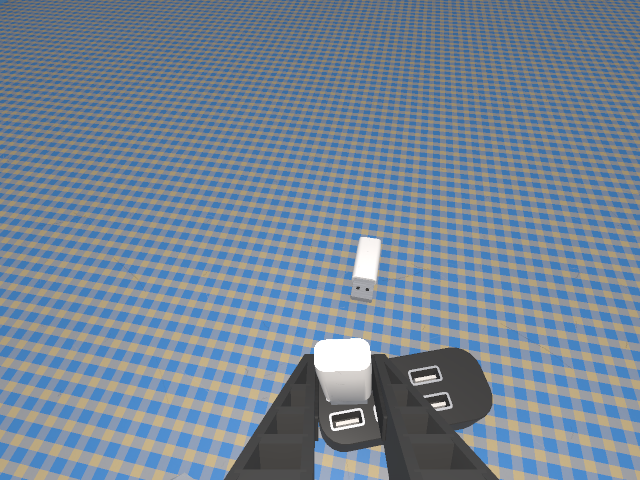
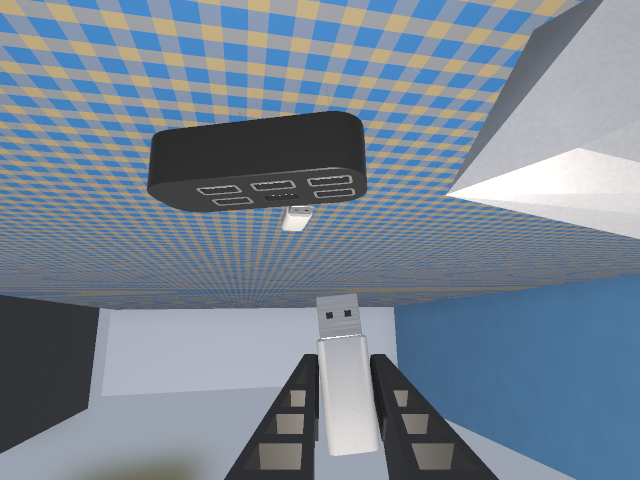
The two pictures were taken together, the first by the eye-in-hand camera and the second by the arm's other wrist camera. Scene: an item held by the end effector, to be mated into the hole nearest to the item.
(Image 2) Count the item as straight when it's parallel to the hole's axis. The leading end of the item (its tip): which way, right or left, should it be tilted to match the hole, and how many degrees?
Right, 5°

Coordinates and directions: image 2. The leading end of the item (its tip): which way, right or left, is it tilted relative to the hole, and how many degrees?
Left, 5°

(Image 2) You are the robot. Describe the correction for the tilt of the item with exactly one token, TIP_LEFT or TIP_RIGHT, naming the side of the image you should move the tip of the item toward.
TIP_RIGHT

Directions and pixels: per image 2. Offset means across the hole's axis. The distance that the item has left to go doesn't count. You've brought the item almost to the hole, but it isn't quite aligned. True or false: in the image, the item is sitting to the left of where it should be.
False

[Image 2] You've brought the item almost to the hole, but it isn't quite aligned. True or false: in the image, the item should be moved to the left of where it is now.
True
